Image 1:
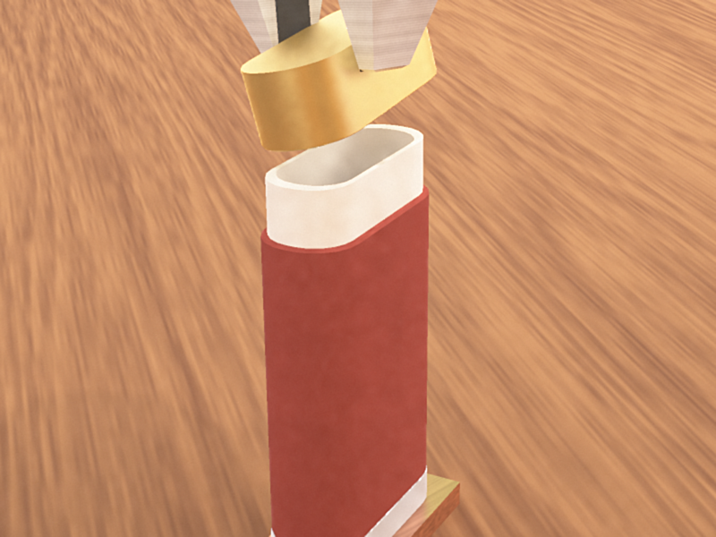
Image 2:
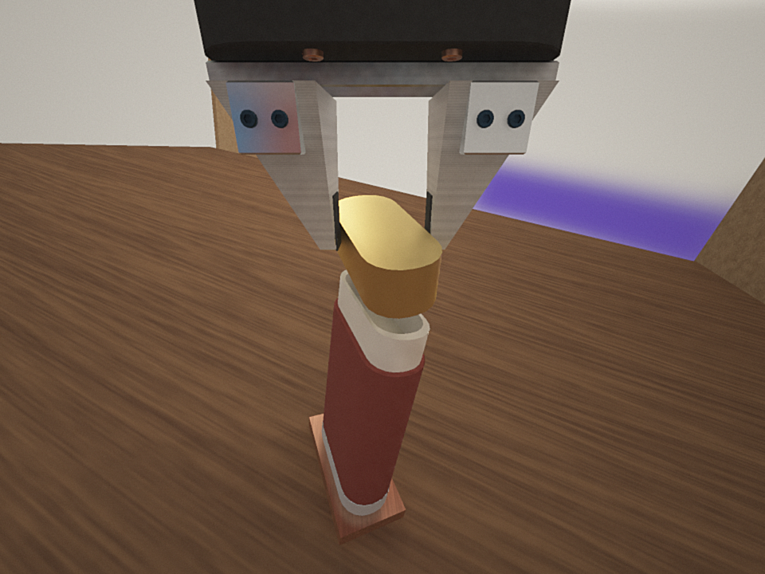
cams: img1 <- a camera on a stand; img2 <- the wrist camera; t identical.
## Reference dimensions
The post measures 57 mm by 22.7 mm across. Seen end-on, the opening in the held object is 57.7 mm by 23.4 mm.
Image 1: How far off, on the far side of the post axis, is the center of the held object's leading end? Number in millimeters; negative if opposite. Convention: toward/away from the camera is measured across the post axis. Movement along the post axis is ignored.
3.1
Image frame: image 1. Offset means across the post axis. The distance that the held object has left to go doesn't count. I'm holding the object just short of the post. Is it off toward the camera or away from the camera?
It's off away from the camera.
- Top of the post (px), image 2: [380, 297]
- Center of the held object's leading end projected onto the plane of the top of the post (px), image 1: [353, 151]
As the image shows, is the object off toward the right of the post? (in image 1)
Yes
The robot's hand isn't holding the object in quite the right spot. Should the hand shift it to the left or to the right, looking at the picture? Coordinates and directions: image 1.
It should shift it to the left.
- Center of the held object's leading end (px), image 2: [381, 268]
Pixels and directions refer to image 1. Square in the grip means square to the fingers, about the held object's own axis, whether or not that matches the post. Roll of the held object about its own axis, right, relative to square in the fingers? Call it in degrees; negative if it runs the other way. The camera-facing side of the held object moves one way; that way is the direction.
21.0
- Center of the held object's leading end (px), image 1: [352, 107]
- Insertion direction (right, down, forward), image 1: [0.01, 0.92, 0.39]
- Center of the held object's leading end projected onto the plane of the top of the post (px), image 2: [376, 293]
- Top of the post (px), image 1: [347, 155]
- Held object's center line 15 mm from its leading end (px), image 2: [380, 235]
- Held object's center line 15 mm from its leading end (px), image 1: [338, 50]
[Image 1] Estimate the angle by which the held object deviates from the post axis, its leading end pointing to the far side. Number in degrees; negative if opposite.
-1.1
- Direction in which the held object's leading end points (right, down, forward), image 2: [0.00, 0.79, 0.61]
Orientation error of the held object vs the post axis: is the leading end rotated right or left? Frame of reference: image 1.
Right
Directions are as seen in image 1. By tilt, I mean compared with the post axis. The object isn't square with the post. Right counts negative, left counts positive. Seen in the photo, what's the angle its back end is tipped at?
13.1°
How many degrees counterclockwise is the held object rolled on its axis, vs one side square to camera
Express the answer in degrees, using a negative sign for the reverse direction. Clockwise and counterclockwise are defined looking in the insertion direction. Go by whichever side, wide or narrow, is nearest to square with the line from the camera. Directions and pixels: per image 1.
-34.4
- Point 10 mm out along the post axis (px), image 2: [384, 276]
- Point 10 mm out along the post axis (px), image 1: [346, 117]
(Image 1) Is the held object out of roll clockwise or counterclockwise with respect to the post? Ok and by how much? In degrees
Clockwise, 2.2°
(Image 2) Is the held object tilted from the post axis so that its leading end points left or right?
Right
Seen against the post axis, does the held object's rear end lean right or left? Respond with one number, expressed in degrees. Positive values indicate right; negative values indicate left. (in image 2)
-8.0
